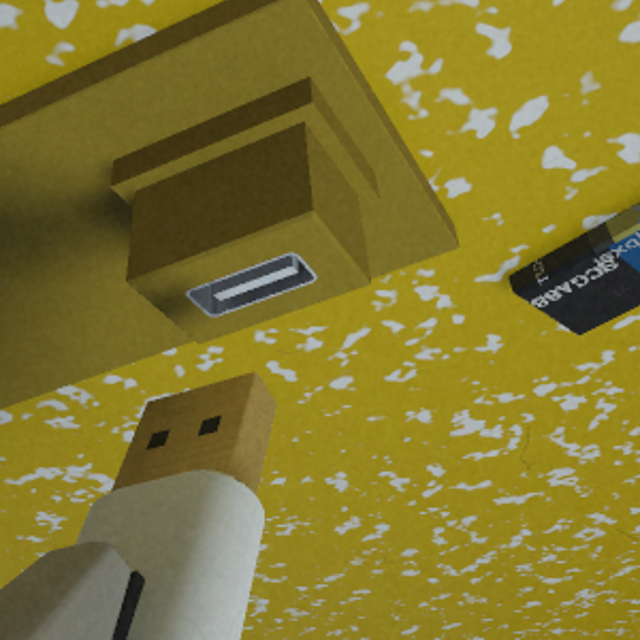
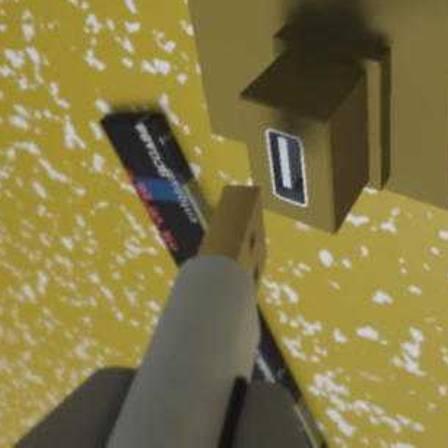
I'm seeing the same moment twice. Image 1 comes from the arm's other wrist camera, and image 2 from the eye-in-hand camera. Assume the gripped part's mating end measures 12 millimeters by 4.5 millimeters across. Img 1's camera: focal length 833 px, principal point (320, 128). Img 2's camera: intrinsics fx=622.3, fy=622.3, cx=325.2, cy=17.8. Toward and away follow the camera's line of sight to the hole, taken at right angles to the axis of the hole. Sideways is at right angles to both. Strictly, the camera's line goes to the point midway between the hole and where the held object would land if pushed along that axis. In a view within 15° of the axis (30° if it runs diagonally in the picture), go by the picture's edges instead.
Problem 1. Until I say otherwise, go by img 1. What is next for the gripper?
Tilt the gripped part's rear end 13 deg to the right and 16 deg further from the camera, pivoting on its tip. Shift the gripped part 0.004 m to the right. Then guide it straight in.
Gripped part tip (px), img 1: (211, 402)
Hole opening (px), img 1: (251, 285)
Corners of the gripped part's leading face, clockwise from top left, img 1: (146, 400), (256, 369), (278, 404), (169, 433)
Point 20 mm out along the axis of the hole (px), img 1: (256, 472)
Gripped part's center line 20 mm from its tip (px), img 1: (146, 607)
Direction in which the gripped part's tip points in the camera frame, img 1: [0.12, -0.45, 0.88]
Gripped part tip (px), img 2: (246, 220)
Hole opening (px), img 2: (287, 168)
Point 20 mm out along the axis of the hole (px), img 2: (204, 275)
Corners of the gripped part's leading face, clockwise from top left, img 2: (224, 182), (260, 184), (268, 256), (234, 253)
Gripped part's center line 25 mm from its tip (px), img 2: (181, 426)
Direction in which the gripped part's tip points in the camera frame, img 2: [0.12, -0.45, 0.88]
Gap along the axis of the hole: 0.013 m
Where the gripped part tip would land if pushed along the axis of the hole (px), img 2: (298, 154)
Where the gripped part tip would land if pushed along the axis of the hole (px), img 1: (213, 286)
